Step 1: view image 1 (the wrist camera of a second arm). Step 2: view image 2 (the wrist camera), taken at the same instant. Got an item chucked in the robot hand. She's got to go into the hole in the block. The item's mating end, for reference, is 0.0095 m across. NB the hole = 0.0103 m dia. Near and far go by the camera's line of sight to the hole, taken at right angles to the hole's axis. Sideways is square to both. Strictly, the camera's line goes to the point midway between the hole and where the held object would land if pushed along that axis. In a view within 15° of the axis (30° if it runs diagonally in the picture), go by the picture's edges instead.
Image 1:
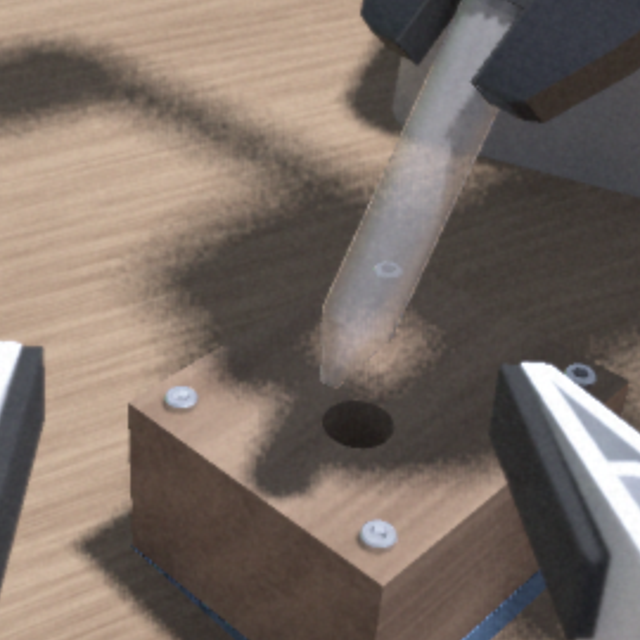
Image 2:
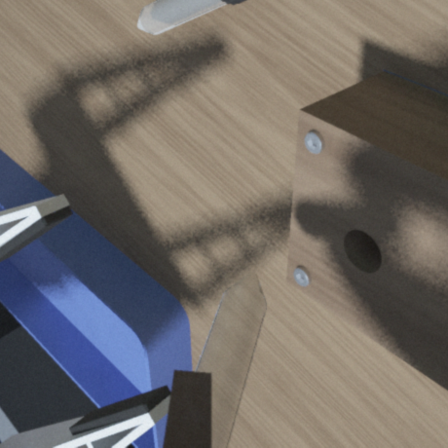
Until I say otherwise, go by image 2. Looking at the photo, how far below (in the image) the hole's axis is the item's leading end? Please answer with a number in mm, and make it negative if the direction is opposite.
-8
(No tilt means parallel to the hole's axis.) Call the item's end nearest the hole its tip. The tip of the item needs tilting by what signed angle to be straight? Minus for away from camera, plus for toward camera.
+23°
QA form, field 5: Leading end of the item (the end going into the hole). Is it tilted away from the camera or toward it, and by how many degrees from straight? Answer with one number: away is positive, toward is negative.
23°
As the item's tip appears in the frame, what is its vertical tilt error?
Tip tilted up
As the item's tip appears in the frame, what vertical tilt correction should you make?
Tip tilted down
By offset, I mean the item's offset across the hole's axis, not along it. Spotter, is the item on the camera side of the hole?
No
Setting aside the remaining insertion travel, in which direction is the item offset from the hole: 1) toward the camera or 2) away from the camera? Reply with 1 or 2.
2
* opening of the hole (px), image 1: (358, 424)
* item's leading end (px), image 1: (328, 383)
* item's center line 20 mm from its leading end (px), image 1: (395, 238)
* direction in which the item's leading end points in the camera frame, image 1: [-0.40, 0.90, 0.19]
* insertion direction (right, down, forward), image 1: [-0.02, 0.79, 0.62]
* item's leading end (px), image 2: (252, 277)
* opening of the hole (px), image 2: (362, 251)
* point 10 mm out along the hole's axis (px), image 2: (332, 272)
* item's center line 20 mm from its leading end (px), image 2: (231, 342)
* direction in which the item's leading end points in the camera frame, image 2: [0.19, -0.48, 0.85]
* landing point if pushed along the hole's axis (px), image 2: (311, 240)
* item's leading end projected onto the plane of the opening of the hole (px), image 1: (318, 491)
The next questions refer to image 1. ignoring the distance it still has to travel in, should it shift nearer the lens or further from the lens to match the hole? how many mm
further from the lens, 14 mm
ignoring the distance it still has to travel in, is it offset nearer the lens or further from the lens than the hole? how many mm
nearer the lens, 14 mm
